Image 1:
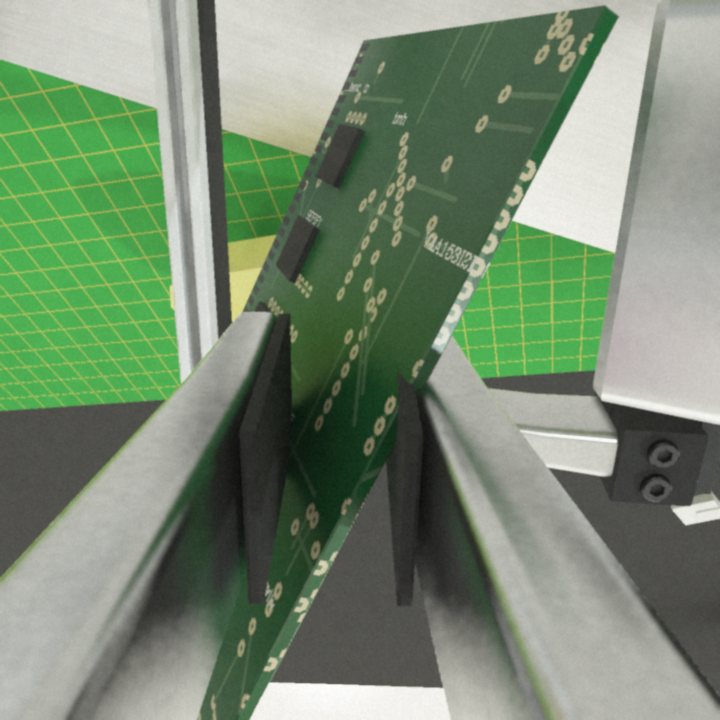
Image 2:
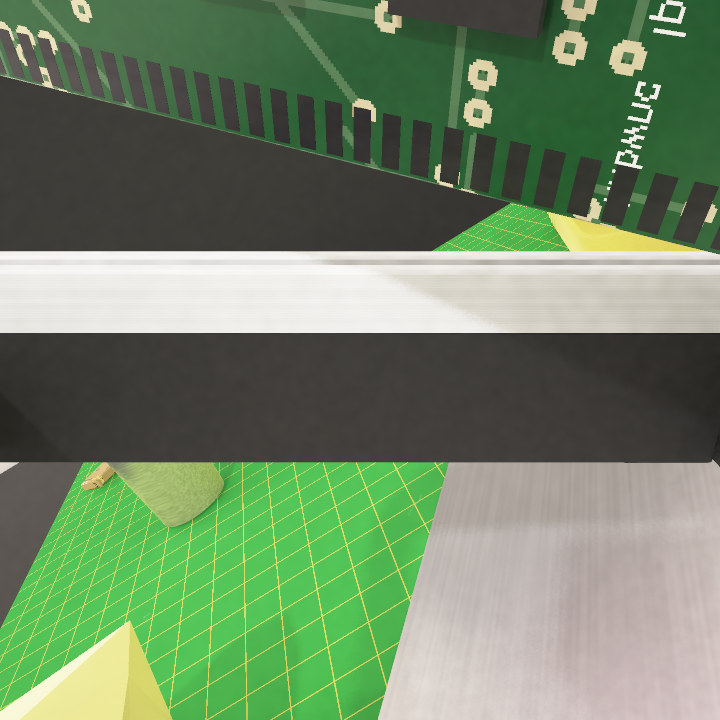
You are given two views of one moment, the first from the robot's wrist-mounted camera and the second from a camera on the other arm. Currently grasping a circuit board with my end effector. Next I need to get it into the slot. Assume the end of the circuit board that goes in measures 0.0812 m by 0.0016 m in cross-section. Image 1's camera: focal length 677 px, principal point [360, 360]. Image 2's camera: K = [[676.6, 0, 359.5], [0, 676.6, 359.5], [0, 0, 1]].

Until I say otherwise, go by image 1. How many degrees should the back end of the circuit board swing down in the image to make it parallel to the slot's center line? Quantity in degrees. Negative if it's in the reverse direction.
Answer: 0

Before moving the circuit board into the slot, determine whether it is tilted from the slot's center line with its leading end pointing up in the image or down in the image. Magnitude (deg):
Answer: 0°
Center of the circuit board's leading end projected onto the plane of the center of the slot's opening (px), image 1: [271, 258]
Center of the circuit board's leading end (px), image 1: [259, 283]

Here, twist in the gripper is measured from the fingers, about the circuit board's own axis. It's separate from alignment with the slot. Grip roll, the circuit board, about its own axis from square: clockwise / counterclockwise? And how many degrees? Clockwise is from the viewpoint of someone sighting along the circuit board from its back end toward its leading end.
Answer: Clockwise, 26°
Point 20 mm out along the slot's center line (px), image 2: [344, 53]
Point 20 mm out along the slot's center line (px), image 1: [149, 200]
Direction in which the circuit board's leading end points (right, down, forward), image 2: [0.00, 0.70, 0.71]
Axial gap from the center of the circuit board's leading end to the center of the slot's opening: 17.0 mm
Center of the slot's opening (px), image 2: [346, 260]
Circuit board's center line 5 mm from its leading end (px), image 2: [140, 39]
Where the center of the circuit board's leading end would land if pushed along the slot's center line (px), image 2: [183, 319]

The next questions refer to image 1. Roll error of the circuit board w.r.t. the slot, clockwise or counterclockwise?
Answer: Clockwise

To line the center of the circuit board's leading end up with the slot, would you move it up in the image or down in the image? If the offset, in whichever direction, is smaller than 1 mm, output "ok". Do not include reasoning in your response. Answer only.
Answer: Up

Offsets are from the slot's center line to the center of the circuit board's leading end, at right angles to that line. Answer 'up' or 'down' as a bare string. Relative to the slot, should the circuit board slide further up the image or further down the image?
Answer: up

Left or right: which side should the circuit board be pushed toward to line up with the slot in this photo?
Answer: left

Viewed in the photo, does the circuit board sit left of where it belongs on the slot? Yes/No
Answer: No
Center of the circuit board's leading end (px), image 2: [155, 109]

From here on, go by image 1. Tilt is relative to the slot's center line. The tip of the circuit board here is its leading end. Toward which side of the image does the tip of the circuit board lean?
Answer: Left

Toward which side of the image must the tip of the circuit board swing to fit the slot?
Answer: Right
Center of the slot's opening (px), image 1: [181, 181]
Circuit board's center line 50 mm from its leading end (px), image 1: [352, 419]
